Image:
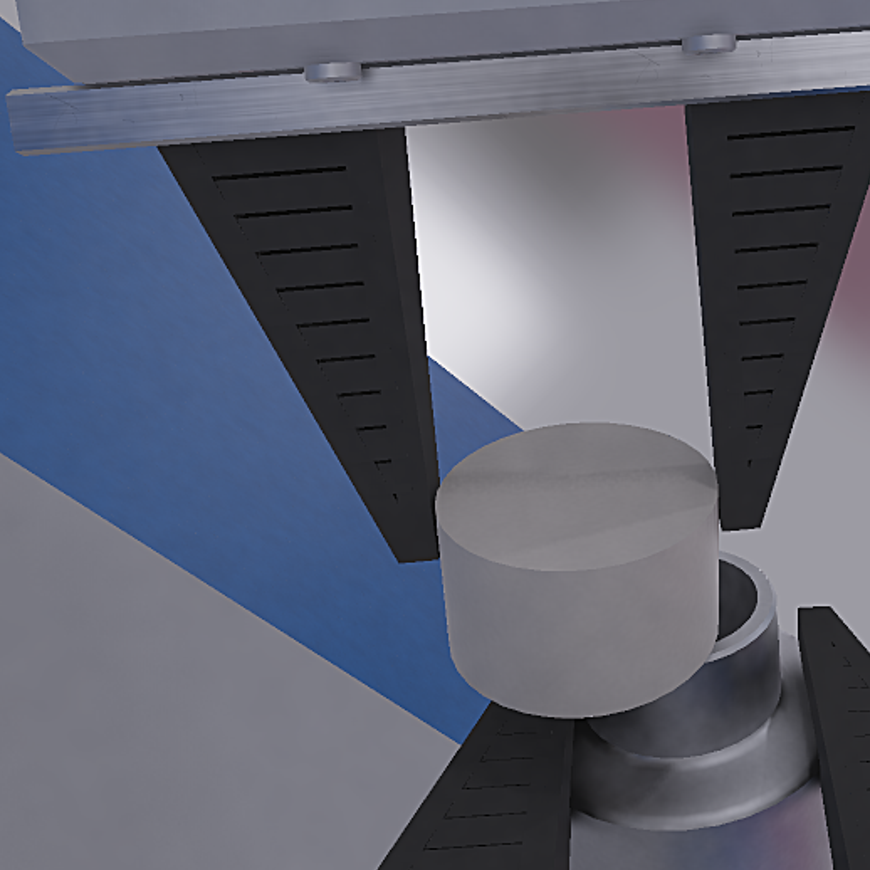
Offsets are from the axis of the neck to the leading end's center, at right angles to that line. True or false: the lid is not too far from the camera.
True
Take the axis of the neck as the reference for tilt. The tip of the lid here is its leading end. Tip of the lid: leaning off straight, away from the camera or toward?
Away
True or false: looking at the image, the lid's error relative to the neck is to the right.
False
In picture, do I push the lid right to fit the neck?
Yes
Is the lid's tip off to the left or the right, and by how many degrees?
The left, 3°
